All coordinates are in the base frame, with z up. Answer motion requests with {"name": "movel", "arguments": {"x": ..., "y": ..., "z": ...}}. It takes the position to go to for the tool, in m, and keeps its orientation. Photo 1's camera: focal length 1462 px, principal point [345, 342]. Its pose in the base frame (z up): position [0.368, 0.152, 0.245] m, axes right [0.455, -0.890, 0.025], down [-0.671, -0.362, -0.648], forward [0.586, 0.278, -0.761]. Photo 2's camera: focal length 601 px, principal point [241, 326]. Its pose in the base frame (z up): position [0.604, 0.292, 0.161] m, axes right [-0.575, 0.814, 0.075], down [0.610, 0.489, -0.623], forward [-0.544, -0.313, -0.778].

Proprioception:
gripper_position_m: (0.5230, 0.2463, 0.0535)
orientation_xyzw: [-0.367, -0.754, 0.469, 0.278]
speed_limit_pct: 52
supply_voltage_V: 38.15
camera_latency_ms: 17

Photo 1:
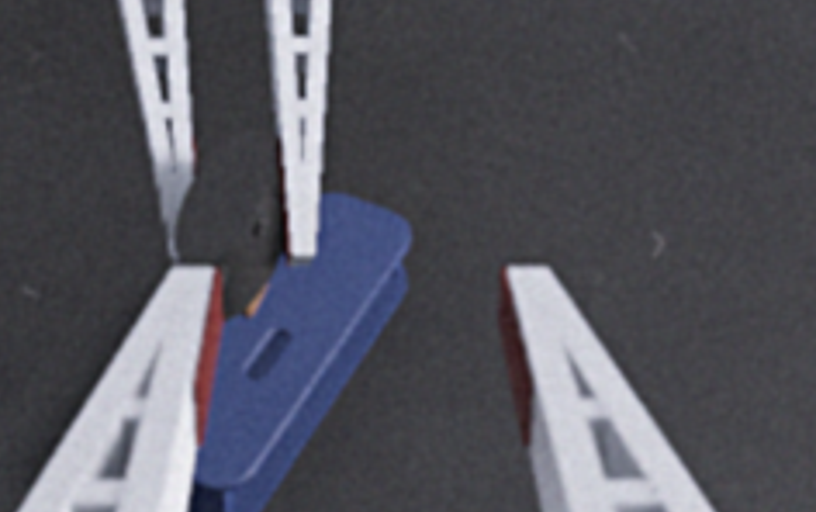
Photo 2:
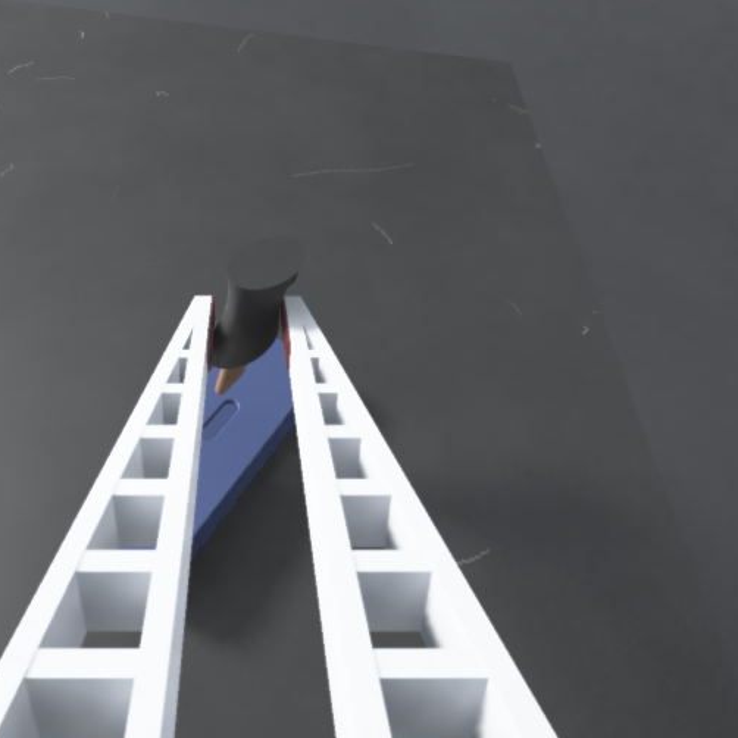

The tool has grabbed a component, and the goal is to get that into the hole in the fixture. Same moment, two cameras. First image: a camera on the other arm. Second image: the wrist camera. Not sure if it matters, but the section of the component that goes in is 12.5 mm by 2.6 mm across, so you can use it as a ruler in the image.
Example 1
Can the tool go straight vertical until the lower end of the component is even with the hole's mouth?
{"name": "movel", "arguments": {"x": 0.5230, "y": 0.2463, "z": 0.0346}}

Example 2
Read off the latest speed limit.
52%
